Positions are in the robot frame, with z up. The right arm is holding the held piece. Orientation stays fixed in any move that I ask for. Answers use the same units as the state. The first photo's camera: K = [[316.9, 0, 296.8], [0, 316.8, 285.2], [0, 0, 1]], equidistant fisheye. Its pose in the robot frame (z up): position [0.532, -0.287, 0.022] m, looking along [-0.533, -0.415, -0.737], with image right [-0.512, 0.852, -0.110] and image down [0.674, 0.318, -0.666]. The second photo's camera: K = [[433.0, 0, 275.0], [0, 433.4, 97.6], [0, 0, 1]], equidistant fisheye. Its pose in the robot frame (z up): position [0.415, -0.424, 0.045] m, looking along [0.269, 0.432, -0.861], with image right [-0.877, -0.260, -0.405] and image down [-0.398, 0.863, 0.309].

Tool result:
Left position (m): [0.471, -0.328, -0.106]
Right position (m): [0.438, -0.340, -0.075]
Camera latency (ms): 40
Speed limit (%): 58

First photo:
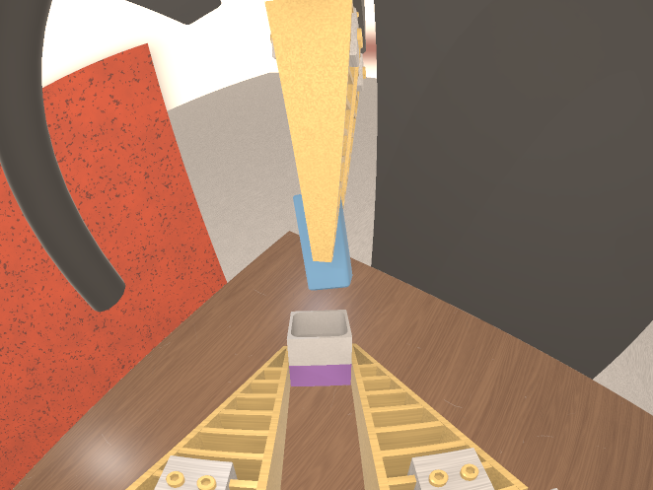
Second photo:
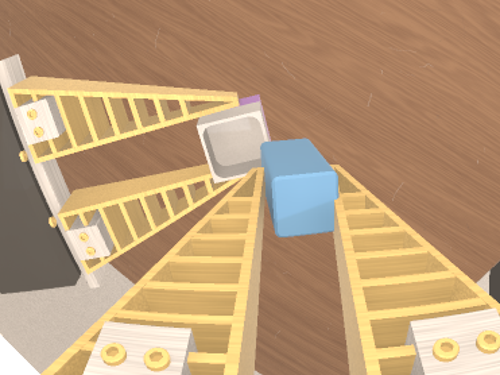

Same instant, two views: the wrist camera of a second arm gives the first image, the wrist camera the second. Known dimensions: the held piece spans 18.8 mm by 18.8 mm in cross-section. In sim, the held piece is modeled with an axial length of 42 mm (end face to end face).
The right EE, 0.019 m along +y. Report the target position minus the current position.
[0.000, 0.019, 0.000]
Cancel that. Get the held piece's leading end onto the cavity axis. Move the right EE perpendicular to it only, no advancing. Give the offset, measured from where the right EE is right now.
[0.017, 0.003, 0.008]
